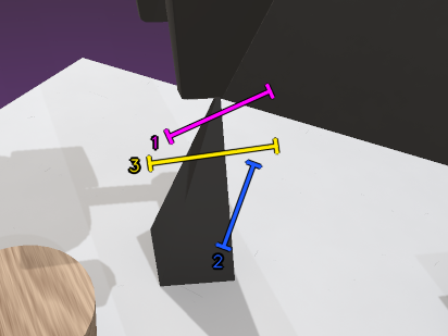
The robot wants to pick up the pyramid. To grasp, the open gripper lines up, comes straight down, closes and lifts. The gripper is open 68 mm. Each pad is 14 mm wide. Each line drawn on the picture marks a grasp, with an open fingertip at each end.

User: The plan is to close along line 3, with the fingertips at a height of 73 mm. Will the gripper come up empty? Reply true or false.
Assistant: false
